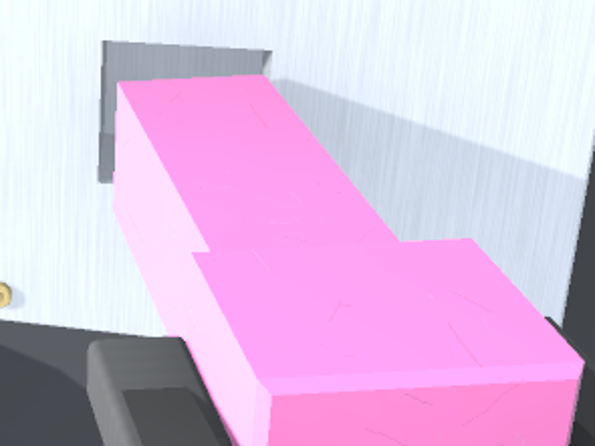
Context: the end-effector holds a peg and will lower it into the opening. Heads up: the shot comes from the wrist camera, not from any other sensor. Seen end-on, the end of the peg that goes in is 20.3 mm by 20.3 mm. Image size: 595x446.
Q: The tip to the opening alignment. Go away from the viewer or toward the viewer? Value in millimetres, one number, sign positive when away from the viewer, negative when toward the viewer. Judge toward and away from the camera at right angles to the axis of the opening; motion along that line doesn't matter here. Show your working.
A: Tip at (185, 141), opening at (182, 119)
Gap along the axis ≈ 3.8 mm
Pushed straight in, it lands at (185, 129)
Its miss has a component of 9.8 px away from the viewer
Scale that way ≈ 6.24 px/mm
Offset = 9.8 / 6.24 = 1.6 mm
Answer: -1.6
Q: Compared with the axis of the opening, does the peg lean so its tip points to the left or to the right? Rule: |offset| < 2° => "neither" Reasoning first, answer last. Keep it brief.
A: Tip at (185, 141)
50 mm back along its center line: (321, 365)
If it were straight, that would be at (185, 364)
The difference has a component of 137.6 px to the right
At about 10.03 px/mm, that's 137.6 / 10.03 = 13.7 mm
Its back end leans asin(13.7 / 50) = 16° that way, so its tip points to the left
Answer: Left
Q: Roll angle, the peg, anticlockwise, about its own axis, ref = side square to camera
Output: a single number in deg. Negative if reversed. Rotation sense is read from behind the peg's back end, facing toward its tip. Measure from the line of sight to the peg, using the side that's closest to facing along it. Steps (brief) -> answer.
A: Across its tip, its midline runs from (119, 145) to (252, 138)
Square to the camera, that would run from (126, 174) to (245, 108)
So it's rolled about 30° clockwise
Answer: -30
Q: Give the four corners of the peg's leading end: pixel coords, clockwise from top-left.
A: (121, 84), (257, 77), (248, 197), (116, 203)
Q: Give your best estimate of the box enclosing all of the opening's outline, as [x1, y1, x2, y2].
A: [97, 40, 272, 197]
